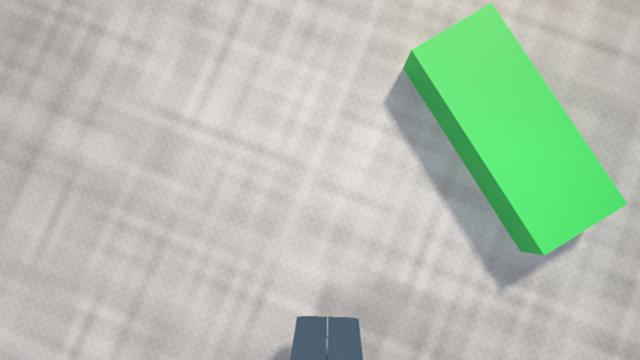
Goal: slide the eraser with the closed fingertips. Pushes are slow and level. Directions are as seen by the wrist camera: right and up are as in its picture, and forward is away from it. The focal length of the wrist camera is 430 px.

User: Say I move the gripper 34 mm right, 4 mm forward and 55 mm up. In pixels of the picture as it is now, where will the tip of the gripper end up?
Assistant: (474, 92)

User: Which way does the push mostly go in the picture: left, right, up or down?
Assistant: up

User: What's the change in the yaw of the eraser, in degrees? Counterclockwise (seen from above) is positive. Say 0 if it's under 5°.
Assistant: -30

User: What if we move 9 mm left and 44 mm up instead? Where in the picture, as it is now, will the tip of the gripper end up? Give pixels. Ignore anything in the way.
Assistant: (287, 136)

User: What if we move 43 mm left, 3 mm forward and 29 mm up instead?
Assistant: (138, 202)
